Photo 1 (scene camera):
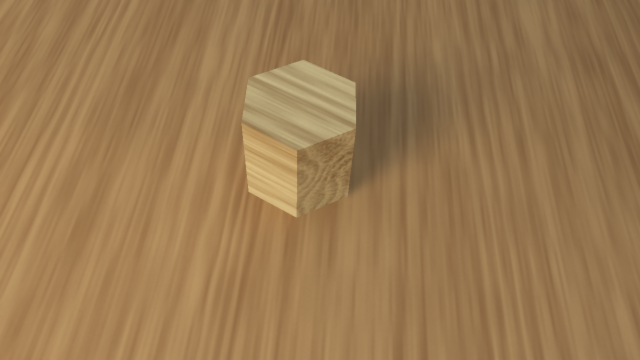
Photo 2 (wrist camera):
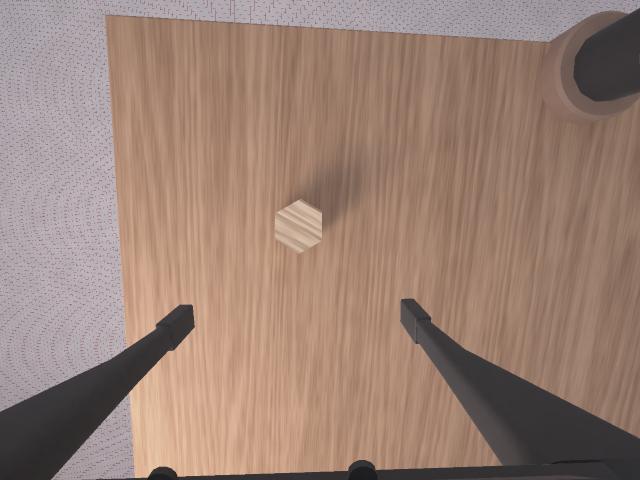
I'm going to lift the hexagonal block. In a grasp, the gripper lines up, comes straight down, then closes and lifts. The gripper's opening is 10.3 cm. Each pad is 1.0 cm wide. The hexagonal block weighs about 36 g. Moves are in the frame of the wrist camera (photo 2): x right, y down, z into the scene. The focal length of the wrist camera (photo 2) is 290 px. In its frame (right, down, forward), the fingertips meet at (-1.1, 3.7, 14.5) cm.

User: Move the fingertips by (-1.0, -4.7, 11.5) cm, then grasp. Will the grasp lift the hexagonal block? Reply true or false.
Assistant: true

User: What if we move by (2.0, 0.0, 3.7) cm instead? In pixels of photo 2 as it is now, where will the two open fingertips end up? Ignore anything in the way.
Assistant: (251, 300) and (414, 296)

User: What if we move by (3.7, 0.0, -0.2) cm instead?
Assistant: (267, 316) and (475, 311)

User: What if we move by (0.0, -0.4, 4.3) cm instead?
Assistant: (223, 292) and (381, 288)

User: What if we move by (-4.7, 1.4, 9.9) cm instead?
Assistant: (189, 302) and (312, 299)
